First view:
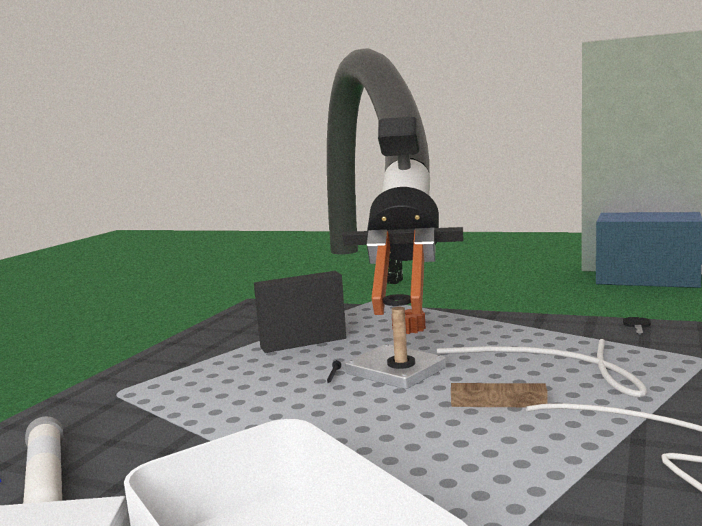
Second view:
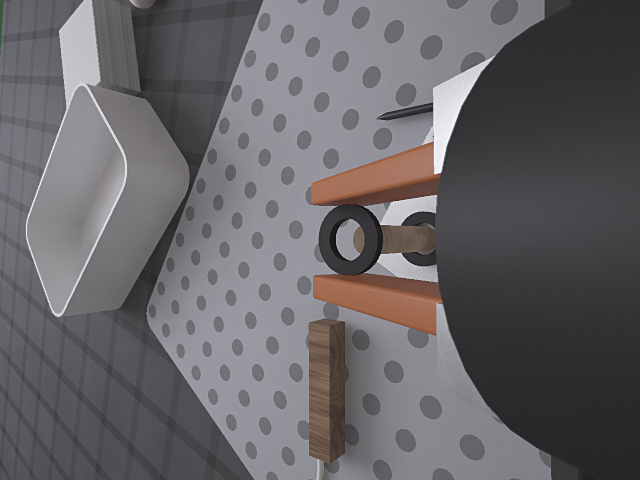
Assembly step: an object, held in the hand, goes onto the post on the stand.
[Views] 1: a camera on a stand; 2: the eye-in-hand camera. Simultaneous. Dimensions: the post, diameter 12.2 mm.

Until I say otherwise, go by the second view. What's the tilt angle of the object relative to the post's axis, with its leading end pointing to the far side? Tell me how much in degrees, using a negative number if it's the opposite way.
0.0

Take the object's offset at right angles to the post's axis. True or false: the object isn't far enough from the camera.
False

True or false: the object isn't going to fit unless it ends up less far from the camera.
True

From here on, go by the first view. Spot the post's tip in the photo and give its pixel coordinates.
(398,308)

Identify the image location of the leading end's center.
(397,302)

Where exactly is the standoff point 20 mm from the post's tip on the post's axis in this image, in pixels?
(397,287)

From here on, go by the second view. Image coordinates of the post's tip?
(365,239)

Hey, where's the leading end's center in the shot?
(352,239)

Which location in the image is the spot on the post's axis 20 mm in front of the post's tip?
(335,240)

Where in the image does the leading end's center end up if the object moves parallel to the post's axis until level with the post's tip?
(361,239)

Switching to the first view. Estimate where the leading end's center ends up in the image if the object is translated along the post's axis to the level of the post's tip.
(397,308)
